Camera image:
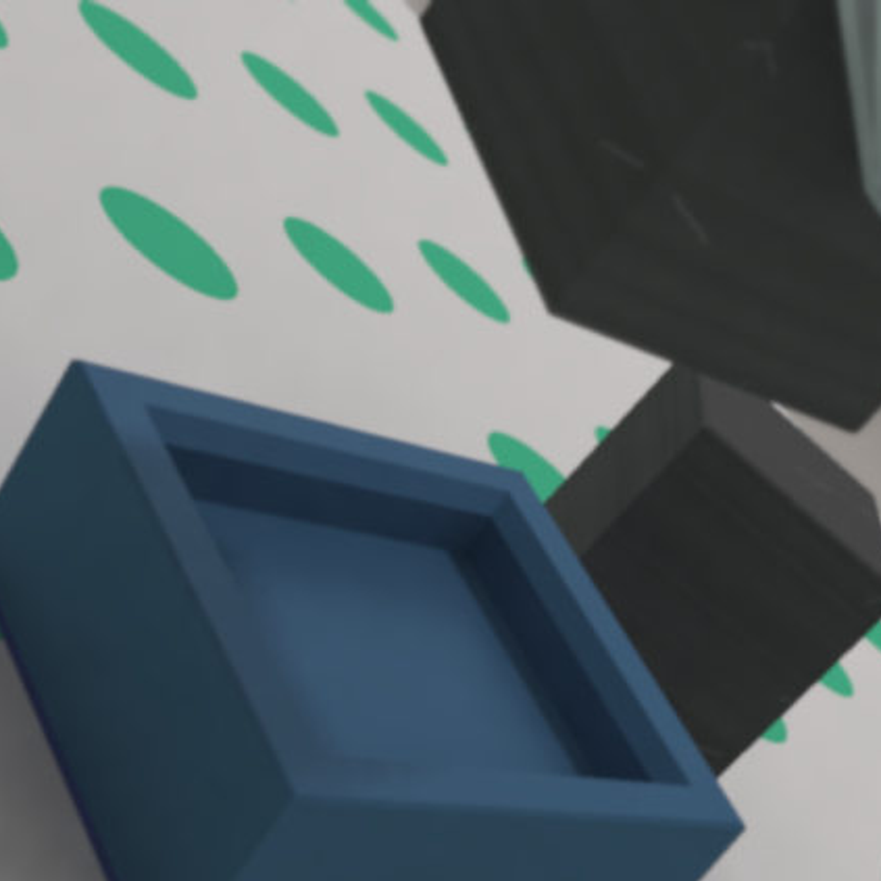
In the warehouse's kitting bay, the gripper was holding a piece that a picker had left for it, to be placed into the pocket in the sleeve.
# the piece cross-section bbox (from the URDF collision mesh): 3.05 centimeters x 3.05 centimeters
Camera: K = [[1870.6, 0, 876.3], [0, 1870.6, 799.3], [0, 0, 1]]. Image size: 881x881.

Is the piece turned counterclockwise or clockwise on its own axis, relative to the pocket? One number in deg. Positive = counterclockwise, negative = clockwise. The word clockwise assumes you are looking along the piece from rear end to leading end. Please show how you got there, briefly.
Across its leading end, its midline runs from (481, 164) to (777, 299)
Matched to the pocket, that would run from (486, 175) to (772, 290)
So it's rolled about 4° clockwise
Final answer: -4
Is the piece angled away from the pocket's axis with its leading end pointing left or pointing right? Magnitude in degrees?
left, 4°
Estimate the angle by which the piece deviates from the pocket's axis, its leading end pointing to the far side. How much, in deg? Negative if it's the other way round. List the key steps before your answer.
Leading end at (641, 237)
20 mm back along its center line: (814, 30)
If it were straight, that would be at (801, 11)
The difference has a component of 4.0 px to the near side
At about 2.37 px/mm, that's 4.0 / 2.37 = 1.7 mm
Its rear end leans asin(1.7 / 20) = 5° that way, so its leading end points to the far side
Final answer: 5
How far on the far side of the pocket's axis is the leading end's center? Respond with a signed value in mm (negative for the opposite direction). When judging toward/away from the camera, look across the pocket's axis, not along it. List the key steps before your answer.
Leading end at (641, 237), pocket at (429, 603)
Gap along the axis ≈ 37.7 mm
Pushed straight in, it lands at (387, 597)
Its miss has a component of 19.0 px to the near side
Scale that way ≈ 5.84 px/mm
Offset = 19.0 / 5.84 = 3.3 mm
Final answer: -3.3
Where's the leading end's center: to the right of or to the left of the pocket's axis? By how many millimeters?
left, 3.1 mm
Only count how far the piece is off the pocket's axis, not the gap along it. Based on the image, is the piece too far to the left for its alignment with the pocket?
Yes
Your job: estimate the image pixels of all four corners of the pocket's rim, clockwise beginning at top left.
(173, 424), (501, 501), (666, 768), (335, 737)
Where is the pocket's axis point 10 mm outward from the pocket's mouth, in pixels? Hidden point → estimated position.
(491, 517)
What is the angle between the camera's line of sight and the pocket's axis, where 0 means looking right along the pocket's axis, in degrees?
61°
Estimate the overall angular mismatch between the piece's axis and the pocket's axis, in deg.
6°
